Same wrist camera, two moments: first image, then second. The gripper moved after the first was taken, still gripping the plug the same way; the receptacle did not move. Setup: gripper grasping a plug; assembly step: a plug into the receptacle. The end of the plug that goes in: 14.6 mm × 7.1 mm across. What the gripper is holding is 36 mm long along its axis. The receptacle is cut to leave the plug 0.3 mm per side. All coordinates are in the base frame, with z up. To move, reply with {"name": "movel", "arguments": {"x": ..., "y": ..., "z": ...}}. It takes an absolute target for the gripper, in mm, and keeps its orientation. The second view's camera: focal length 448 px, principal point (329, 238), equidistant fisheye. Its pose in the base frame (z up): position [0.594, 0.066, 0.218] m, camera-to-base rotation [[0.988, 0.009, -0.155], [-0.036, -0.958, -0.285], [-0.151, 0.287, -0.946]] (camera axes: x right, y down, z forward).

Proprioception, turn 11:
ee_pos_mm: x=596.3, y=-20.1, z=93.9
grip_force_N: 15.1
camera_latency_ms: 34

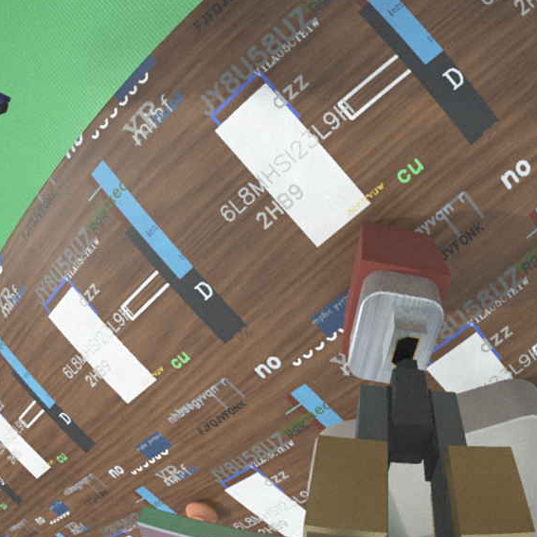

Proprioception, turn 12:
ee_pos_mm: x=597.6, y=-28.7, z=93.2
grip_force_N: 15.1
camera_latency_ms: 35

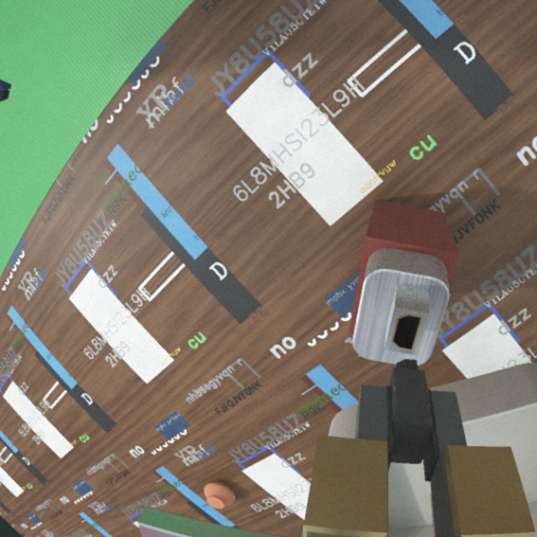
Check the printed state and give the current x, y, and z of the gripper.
x=597.6, y=-28.7, z=93.2
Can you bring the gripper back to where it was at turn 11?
{"name": "movel", "arguments": {"x": 596.3, "y": -20.1, "z": 93.9}}
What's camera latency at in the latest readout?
35 ms
